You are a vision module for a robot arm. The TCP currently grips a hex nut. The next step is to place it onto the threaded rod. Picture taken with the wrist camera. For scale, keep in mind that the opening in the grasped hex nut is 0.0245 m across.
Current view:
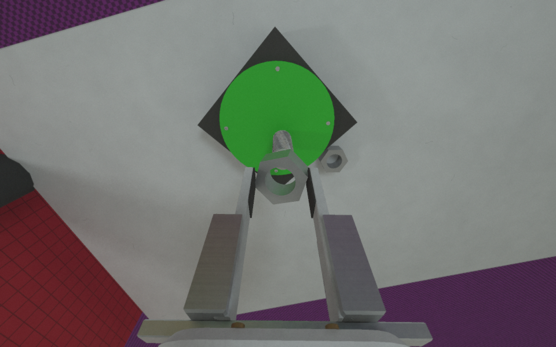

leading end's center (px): (283, 171)
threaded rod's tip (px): (283, 160)
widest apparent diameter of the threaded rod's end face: 22 px
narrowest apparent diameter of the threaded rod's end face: 19 px
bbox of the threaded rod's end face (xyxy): [272, 150, 293, 169]
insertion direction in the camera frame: [0.01, -0.48, 0.88]
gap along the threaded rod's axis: 29.1 mm
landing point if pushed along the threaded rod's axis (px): (283, 158)
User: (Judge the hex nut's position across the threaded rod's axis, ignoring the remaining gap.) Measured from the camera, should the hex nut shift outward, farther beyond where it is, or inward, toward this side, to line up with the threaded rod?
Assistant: Outward
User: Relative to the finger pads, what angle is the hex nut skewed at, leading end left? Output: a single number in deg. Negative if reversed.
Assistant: -9.9
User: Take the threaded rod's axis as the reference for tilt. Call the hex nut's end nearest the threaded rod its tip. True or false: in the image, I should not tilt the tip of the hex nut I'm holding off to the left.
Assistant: False
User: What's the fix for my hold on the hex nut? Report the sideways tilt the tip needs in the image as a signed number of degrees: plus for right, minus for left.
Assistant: -9.4°
